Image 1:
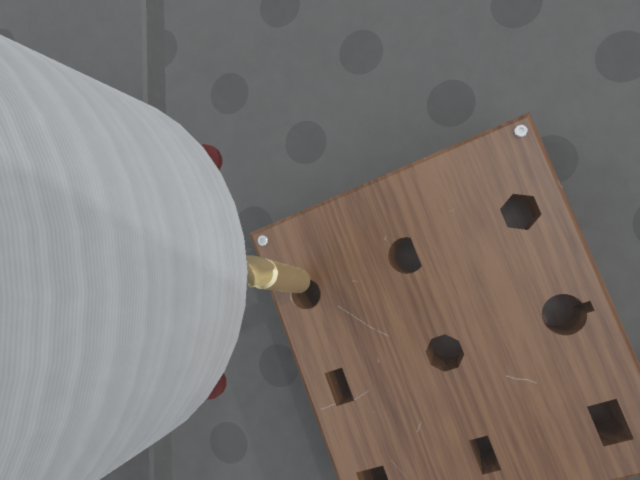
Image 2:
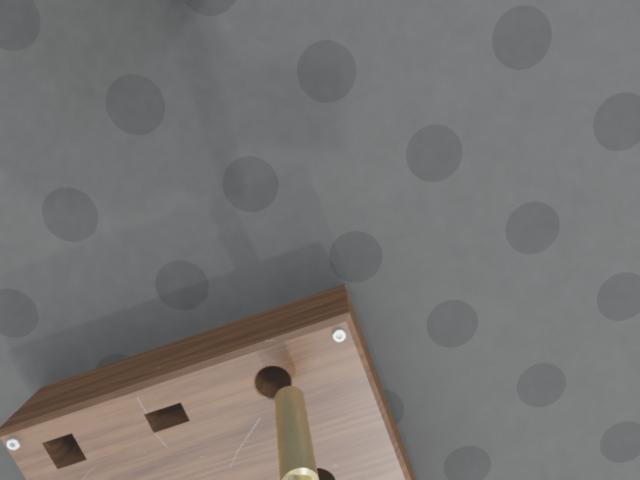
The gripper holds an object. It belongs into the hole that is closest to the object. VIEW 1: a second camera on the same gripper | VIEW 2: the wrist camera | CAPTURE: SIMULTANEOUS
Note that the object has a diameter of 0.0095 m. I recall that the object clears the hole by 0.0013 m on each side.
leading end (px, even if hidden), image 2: (289, 397)
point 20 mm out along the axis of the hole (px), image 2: (266, 419)
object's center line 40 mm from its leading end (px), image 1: (258, 272)
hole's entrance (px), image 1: (305, 294)
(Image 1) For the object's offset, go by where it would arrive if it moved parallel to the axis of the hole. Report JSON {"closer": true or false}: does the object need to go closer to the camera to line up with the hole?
{"closer": false}
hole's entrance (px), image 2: (273, 382)
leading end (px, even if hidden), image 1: (299, 280)
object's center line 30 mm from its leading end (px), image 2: (297, 464)
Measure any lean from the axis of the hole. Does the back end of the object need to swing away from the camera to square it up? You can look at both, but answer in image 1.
Yes
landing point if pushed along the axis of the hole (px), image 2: (290, 383)
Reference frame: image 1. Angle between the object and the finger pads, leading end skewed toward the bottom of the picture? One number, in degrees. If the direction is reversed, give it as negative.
8
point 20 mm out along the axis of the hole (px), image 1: (287, 299)
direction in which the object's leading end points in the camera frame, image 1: [0.25, 0.14, 0.96]
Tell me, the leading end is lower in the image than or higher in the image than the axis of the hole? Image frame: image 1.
higher
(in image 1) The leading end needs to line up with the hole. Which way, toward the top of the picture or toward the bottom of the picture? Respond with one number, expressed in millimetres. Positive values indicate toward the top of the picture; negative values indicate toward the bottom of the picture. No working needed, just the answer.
-5.6
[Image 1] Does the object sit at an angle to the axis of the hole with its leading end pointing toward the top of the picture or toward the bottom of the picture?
down
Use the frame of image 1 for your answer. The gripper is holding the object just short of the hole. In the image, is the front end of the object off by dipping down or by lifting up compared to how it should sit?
down
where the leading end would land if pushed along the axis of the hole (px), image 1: (305, 279)
